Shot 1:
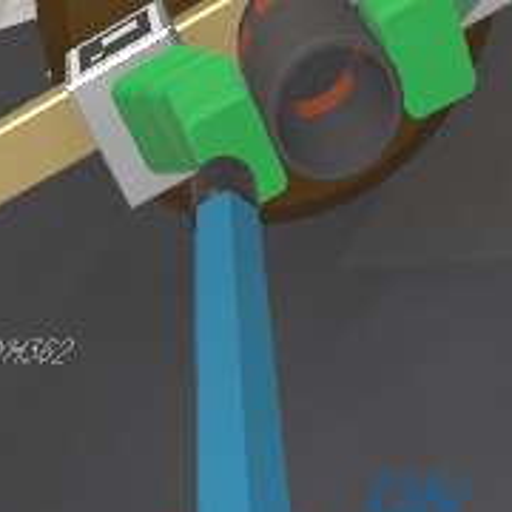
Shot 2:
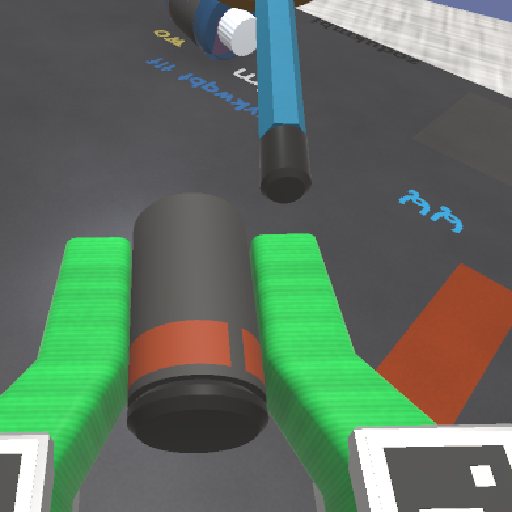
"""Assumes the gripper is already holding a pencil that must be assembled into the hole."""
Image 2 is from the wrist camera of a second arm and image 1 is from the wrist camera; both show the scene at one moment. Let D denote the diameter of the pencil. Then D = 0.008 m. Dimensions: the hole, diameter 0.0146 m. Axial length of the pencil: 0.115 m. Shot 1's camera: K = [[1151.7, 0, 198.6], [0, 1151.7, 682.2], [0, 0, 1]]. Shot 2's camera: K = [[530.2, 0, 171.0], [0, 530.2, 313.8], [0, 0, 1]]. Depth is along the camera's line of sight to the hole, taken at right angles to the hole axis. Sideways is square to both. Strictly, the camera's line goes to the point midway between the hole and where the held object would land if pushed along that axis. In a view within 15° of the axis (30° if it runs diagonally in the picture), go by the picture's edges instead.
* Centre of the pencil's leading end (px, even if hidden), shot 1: (224, 186)
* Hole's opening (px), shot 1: (335, 112)
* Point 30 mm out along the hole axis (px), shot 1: (386, 209)
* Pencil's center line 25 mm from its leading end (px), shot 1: (229, 278)
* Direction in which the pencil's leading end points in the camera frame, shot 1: [0.00, -0.69, 0.72]
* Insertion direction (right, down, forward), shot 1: [-0.09, -0.69, 0.72]
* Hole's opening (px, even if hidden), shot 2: (189, 232)
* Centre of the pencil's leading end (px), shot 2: (285, 190)
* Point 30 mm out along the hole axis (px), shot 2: (184, 108)
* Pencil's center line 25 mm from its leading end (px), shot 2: (279, 88)
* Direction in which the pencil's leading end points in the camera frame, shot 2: [-0.06, 0.86, -0.51]
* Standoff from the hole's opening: 7.3 mm
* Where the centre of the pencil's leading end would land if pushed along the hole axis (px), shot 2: (292, 224)
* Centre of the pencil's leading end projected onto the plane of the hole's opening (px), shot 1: (218, 164)

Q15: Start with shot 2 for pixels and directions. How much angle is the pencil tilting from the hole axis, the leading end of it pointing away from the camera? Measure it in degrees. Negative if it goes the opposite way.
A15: 1

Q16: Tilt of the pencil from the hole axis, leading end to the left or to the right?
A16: Left

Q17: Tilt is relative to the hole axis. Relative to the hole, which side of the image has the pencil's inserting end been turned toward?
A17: Left

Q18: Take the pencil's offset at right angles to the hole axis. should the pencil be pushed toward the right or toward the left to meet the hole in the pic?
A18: toward the left

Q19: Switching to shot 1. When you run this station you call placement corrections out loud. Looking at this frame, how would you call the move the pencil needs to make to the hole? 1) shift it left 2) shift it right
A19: 2

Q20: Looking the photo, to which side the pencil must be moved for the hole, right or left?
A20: Right
